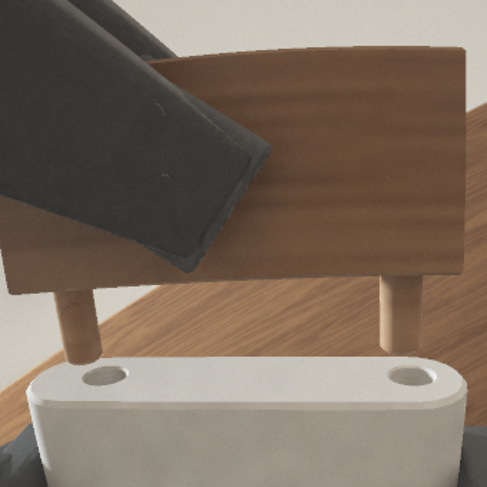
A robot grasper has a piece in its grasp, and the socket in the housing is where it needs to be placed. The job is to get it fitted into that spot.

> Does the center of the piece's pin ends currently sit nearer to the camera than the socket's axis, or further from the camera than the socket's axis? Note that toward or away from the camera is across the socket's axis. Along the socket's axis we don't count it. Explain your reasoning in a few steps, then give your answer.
Leading end at (236, 353), socket at (254, 375)
Gap along the axis ≈ 4.0 mm
Pushed straight in, it lands at (238, 381)
Its miss has a component of 5.2 px nearer to the camera
Scale that way ≈ 3.03 px/mm
Offset = 5.2 / 3.03 = 1.7 mm
So: nearer
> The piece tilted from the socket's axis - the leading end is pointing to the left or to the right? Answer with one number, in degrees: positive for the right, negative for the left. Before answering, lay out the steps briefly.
Leading end at (236, 353)
30 mm back along its center line: (218, 123)
If it were straight, that would be at (226, 123)
The difference has a component of 7.7 px to the left
At about 8.33 px/mm, that's 7.7 / 8.33 = 0.9 mm
Its back end leans asin(0.9 / 30) = 2° that way, so its leading end points to the right
So: 2
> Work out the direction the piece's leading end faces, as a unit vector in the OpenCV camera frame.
[0.03, 0.90, 0.43]
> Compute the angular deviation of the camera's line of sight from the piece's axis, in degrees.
68°
